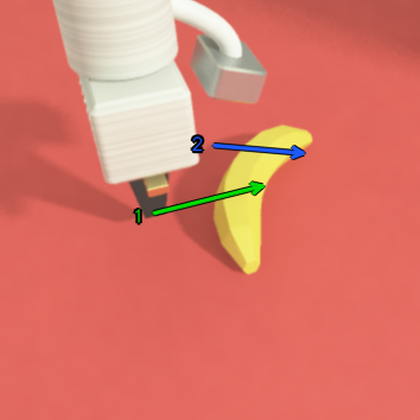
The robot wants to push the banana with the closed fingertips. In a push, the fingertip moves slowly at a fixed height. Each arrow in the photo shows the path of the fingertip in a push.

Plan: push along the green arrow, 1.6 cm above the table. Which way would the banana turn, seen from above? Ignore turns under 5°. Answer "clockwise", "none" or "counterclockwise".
counterclockwise
